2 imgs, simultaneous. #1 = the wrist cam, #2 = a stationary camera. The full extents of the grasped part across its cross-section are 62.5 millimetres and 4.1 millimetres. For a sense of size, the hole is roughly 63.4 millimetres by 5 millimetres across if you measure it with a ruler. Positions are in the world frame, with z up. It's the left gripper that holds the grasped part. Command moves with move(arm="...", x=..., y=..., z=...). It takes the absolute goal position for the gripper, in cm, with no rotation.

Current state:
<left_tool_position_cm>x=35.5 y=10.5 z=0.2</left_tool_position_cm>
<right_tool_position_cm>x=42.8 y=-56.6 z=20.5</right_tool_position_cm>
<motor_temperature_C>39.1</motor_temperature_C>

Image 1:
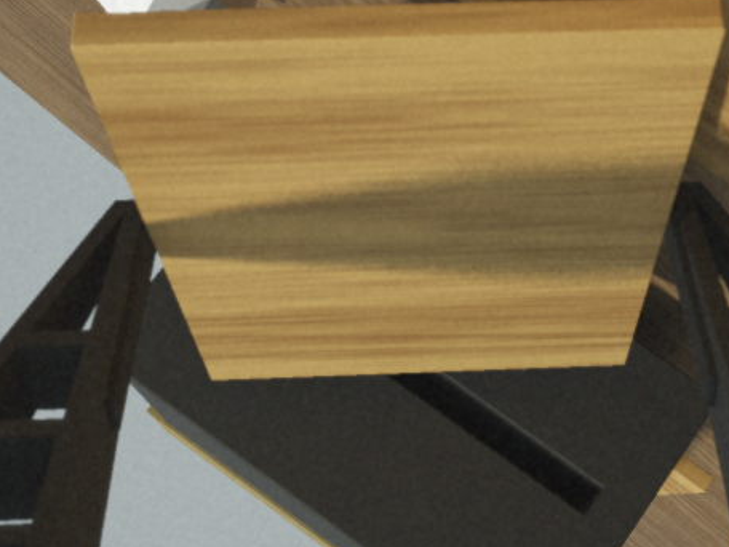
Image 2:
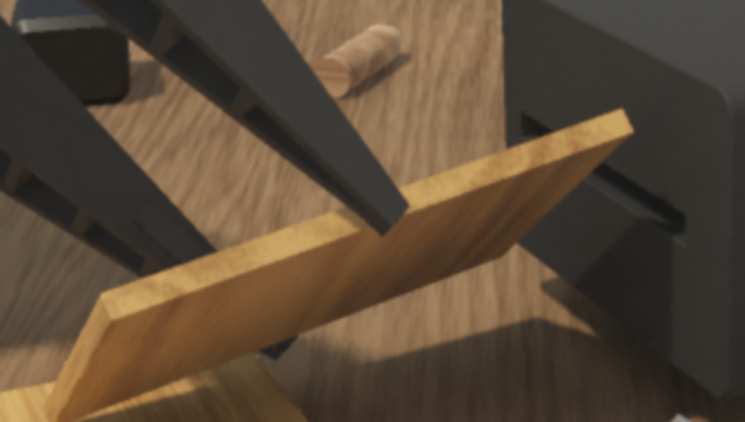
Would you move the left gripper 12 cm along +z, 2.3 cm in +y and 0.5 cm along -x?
move(arm="left", x=35.0, y=12.8, z=12.2)
